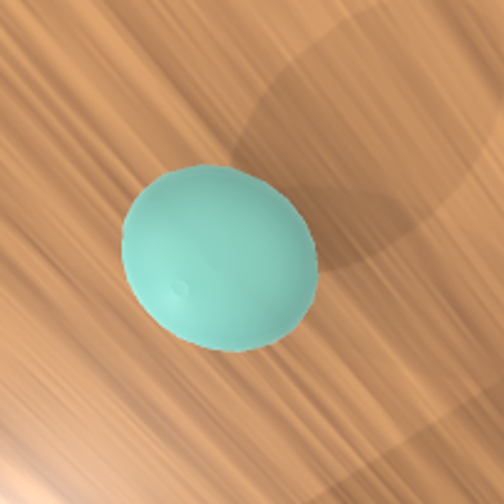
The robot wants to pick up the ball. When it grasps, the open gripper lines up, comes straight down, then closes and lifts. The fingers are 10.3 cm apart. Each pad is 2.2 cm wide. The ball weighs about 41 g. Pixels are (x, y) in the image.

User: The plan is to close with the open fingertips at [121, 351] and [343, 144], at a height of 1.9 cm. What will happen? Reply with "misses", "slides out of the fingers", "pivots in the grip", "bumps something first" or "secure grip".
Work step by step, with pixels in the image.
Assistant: Way in: clear.
The fingers overlap it by 3.2 cm from their tips.
Width at the pads: 5.0 cm
Once gripped, the pads press on it head-on.
Weight: about 41 g
Center of mass: [223, 260], 0.2 cm horizontally from the middle of where it's gripped
The pads can hold that.
Answer: secure grip
